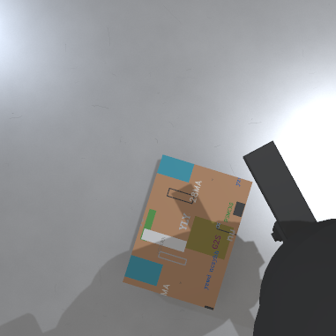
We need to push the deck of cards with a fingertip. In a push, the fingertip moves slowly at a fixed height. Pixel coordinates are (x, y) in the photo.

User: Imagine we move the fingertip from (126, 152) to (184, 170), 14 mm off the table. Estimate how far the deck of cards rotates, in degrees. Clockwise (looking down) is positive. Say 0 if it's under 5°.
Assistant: 23

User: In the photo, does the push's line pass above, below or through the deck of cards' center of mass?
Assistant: Above it

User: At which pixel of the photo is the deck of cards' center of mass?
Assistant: (189, 230)
